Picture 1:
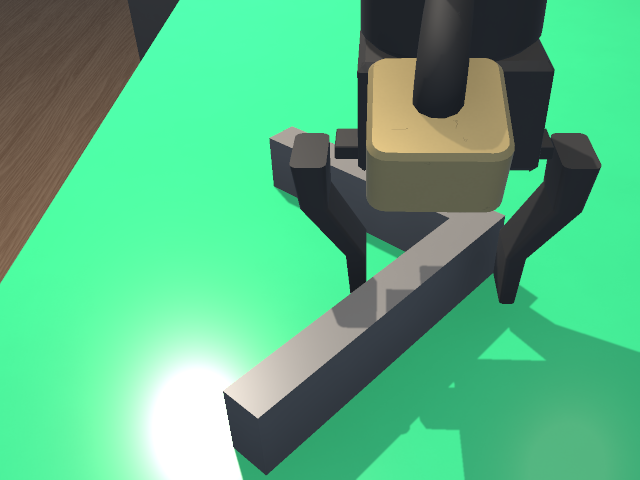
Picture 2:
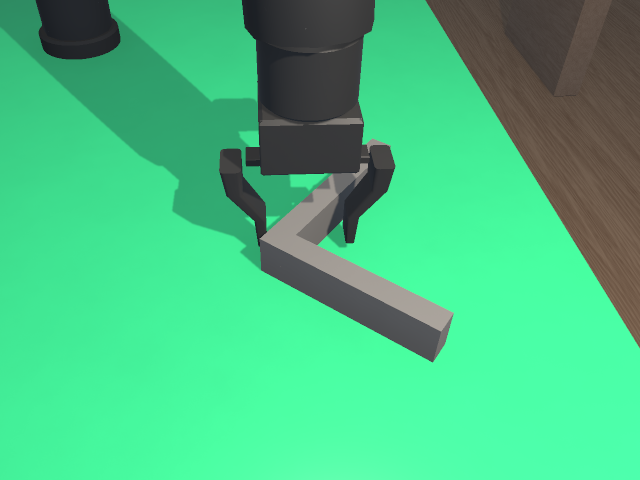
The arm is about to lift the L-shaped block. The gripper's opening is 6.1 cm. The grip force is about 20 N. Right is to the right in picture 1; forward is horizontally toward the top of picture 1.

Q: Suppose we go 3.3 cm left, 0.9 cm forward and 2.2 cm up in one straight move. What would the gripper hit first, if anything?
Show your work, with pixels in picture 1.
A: Path of the gripper's tip: (430, 285) to (359, 240)
Height above the table: 1.1 cm to 3.3 cm
After 0.9 cm, a finger hits the L-shaped block at (479, 262).
Answer: The L-shaped block
